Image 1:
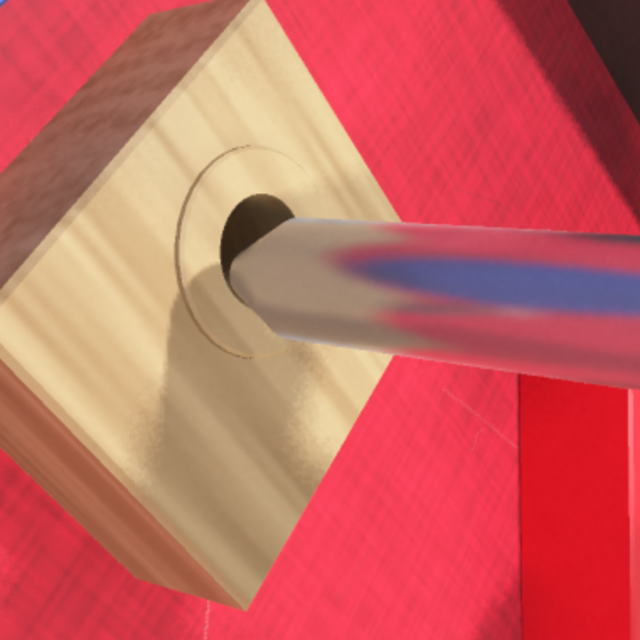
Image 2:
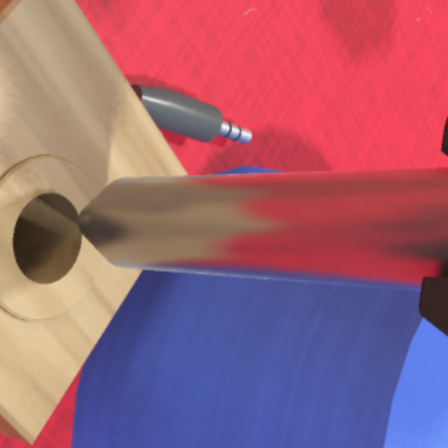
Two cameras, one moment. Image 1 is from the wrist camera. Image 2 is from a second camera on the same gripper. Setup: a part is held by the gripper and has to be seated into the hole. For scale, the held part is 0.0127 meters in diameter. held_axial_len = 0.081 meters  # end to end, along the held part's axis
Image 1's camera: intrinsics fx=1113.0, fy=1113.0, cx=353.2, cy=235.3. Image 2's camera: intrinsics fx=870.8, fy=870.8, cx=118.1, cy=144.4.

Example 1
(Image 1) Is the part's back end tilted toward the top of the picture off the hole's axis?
No
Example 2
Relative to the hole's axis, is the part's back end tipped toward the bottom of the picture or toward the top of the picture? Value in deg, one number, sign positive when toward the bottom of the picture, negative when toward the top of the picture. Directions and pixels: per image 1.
3
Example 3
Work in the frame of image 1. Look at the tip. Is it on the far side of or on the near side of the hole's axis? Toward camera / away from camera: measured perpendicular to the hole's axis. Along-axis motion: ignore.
Near side
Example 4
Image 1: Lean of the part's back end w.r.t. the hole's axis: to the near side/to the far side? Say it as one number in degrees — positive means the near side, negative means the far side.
-2
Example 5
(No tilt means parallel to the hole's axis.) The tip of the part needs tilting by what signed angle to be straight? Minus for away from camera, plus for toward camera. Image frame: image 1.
-2°
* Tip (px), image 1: (245, 273)
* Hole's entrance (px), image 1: (263, 251)
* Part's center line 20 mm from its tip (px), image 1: (394, 288)
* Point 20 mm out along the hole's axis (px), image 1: (402, 251)
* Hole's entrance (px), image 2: (48, 238)
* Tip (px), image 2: (90, 221)
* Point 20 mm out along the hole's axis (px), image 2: (150, 251)
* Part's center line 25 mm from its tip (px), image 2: (222, 224)
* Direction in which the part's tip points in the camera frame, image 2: [-0.69, 0.05, 0.72]
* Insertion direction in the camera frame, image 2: [-0.71, -0.01, 0.70]
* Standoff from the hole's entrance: 2.9 mm
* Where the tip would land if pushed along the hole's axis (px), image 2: (77, 220)
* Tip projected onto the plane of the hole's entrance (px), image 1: (227, 273)
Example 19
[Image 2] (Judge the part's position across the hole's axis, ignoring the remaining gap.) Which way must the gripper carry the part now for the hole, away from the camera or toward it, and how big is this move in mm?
Toward the camera, 5.1 mm.
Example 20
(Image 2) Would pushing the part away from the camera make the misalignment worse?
Yes
